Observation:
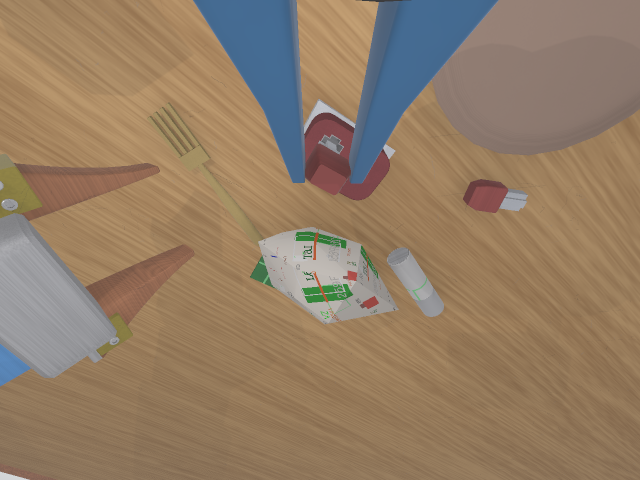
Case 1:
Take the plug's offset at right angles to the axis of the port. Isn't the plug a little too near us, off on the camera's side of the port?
Yes
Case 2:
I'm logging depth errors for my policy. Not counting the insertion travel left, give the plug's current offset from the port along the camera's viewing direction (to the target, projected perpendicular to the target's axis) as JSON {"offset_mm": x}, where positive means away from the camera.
{"offset_mm": -3.4}
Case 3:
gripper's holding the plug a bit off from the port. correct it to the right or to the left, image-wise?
to the right
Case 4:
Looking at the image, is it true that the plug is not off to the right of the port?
Yes
